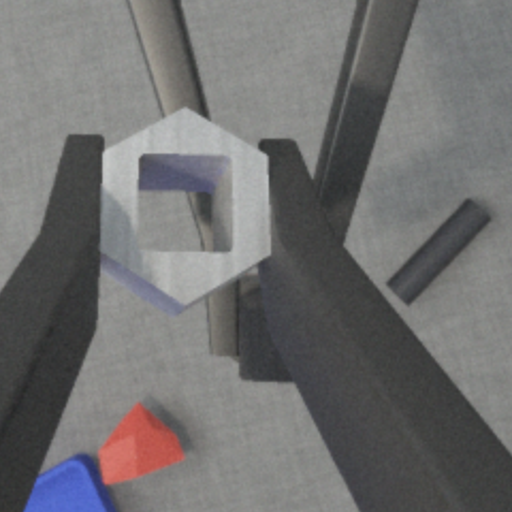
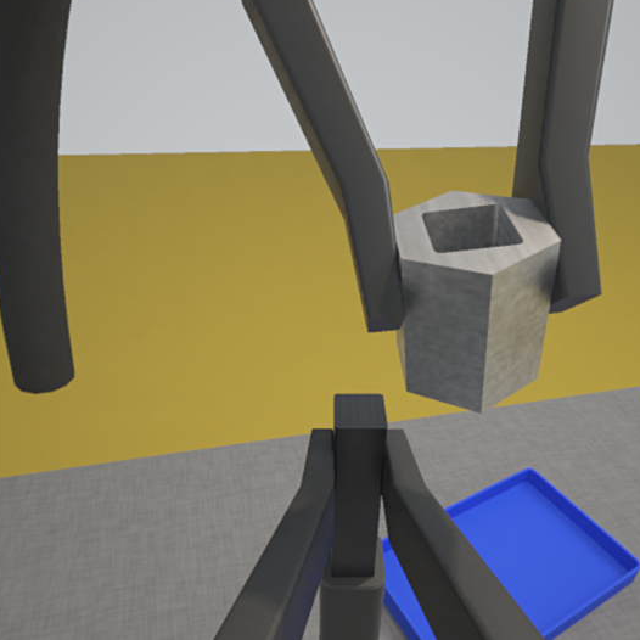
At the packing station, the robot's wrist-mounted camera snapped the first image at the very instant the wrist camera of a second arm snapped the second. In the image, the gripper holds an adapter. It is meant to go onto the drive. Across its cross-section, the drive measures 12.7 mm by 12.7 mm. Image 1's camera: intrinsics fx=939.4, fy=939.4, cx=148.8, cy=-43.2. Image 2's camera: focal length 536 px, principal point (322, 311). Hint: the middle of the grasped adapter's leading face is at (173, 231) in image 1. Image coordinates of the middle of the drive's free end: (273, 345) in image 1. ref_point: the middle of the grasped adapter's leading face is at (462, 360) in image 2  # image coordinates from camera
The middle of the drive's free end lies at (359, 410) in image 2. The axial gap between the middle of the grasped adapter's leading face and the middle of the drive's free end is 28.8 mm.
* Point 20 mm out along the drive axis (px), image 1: (277, 356)
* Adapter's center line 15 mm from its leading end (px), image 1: (179, 217)
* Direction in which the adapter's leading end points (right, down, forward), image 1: [-0.04, 0.41, 0.91]
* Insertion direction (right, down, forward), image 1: [0.10, 0.30, 0.95]
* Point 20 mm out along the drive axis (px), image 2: (363, 342)
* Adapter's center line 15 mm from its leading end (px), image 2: (466, 296)
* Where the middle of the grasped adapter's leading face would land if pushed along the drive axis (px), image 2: (444, 470)
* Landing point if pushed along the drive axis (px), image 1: (183, 234)
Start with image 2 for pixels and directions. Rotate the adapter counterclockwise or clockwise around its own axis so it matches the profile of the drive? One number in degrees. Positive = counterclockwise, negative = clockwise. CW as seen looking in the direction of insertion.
-1
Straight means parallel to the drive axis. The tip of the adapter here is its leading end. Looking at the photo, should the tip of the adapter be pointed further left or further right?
It should be pointed further left.
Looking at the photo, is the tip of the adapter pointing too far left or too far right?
It's pointing too far right.
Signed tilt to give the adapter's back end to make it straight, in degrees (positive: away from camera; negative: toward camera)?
+8°
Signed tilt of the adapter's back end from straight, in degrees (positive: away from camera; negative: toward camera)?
-8°
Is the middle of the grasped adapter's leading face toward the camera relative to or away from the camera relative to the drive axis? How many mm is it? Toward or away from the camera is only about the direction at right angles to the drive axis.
15.7 mm toward
